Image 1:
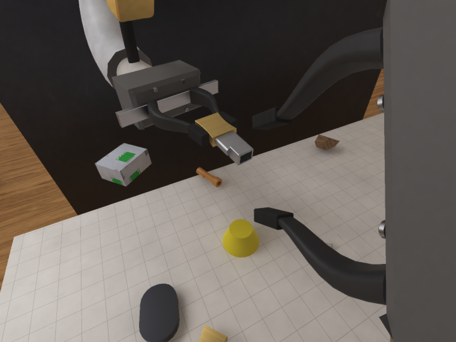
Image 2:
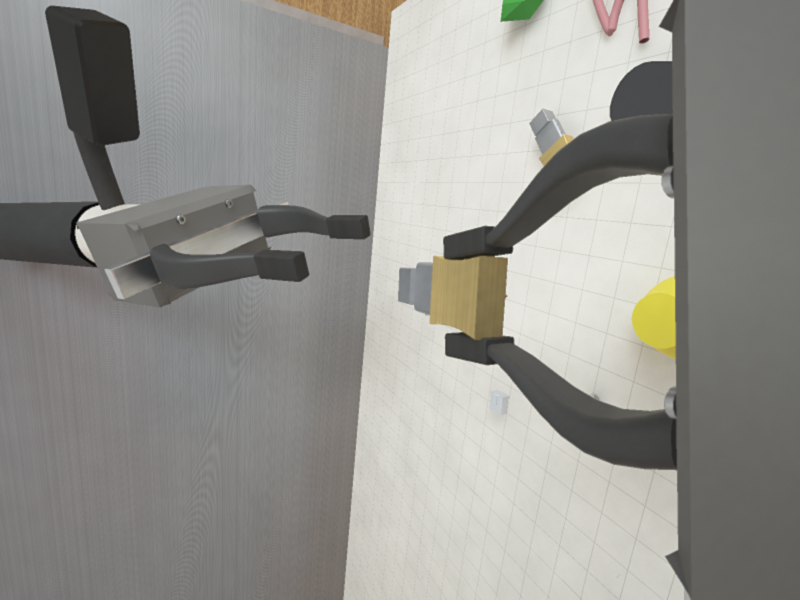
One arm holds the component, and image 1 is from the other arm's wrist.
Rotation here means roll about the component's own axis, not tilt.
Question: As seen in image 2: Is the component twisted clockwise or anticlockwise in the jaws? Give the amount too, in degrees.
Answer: clockwise, 2°
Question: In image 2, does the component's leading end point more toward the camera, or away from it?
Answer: away
